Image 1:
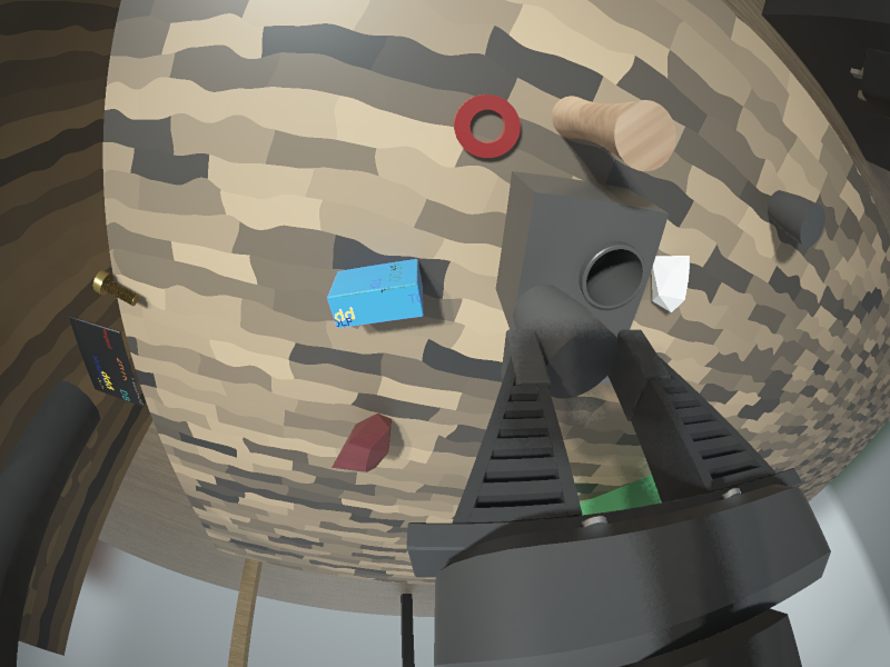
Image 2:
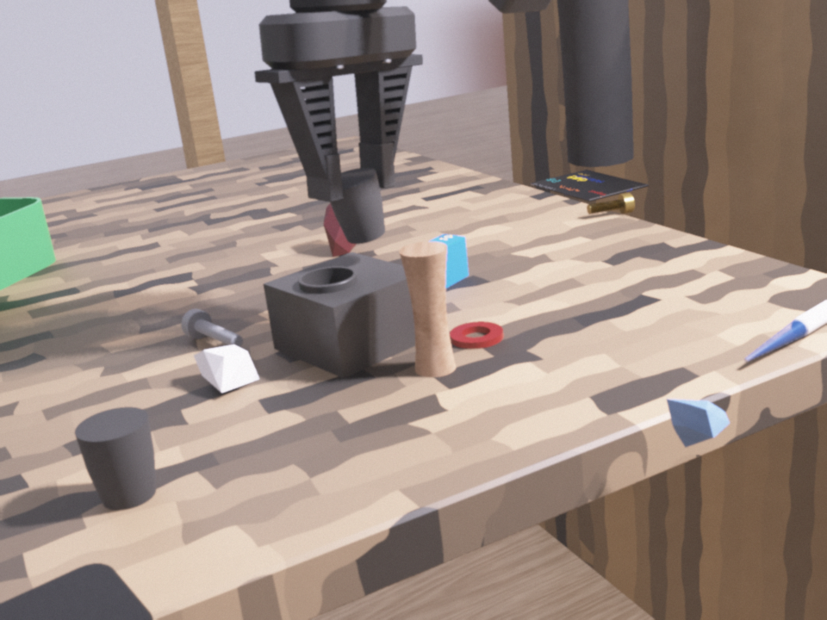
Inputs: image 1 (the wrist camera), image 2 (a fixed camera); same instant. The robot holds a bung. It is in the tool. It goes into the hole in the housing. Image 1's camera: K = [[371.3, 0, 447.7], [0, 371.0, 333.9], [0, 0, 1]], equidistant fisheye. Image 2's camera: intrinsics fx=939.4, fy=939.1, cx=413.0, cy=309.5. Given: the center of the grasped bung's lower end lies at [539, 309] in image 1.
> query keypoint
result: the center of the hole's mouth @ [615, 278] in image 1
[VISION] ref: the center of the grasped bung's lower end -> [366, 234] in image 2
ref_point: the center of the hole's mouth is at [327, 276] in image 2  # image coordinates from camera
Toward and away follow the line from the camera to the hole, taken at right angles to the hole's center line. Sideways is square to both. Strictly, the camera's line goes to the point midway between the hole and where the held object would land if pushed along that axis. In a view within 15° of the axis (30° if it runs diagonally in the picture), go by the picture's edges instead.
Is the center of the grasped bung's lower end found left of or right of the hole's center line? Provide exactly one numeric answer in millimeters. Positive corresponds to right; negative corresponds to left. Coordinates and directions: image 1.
-34
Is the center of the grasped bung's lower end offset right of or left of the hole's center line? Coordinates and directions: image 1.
left
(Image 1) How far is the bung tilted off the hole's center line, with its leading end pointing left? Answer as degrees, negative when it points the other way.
+7
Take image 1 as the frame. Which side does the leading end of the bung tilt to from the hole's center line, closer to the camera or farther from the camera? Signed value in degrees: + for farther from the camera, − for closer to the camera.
-7
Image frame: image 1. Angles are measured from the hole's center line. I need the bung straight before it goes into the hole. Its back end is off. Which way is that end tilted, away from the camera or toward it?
Away from the camera.
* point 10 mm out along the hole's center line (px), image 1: [625, 289]
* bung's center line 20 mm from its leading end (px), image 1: [562, 339]
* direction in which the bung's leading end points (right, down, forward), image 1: [-0.24, -0.59, 0.77]
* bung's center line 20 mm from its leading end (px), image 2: [357, 203]
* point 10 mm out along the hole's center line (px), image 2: [325, 258]
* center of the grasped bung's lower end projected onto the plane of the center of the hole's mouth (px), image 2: [368, 253]
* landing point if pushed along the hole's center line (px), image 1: [532, 294]
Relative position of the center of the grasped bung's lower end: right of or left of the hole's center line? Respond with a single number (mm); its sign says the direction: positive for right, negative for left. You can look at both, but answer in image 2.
+25
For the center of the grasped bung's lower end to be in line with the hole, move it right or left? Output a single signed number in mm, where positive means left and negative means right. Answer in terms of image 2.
+25
